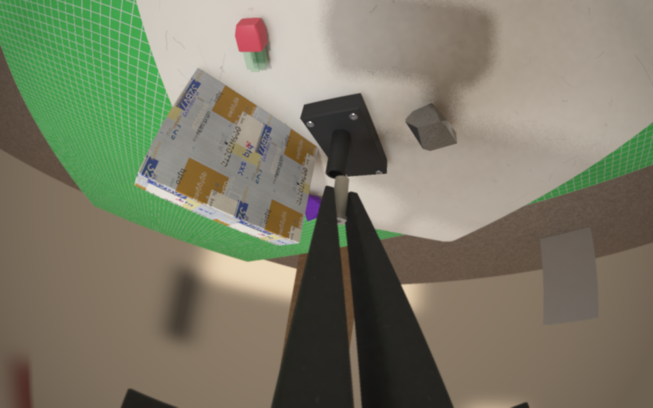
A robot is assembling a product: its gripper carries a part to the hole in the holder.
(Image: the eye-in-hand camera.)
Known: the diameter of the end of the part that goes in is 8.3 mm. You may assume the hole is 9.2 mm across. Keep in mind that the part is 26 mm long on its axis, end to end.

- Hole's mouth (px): [335, 174]
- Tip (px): [342, 179]
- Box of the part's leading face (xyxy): [335, 175, 349, 182]
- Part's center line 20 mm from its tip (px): [338, 211]
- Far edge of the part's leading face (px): [341, 182]
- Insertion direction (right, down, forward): [0.15, -0.91, 0.40]
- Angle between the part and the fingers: 38.6°
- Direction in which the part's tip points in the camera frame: [0.12, -0.91, 0.40]
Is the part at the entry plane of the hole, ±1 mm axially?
No
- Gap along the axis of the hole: 8 mm
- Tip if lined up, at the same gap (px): [333, 185]
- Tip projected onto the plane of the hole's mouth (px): [343, 167]
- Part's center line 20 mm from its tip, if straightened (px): [337, 210]
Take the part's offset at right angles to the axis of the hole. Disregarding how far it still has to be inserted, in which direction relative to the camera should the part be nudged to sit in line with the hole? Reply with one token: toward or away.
away
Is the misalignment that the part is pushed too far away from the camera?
No
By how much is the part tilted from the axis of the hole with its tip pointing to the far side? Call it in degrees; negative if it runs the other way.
-0.2
